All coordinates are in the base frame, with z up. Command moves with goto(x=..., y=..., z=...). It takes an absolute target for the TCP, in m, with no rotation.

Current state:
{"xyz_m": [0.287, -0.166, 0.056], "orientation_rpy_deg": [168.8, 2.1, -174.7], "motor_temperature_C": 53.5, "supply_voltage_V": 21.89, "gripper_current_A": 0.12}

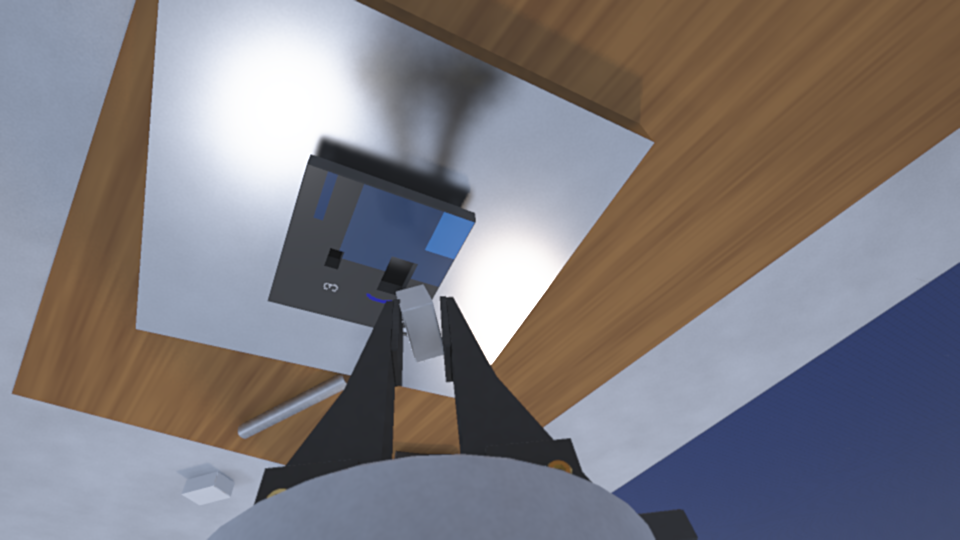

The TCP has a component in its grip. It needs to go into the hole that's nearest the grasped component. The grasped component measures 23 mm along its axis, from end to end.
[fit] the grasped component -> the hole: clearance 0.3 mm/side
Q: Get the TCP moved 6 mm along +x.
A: goto(x=0.293, y=-0.166, z=0.056)
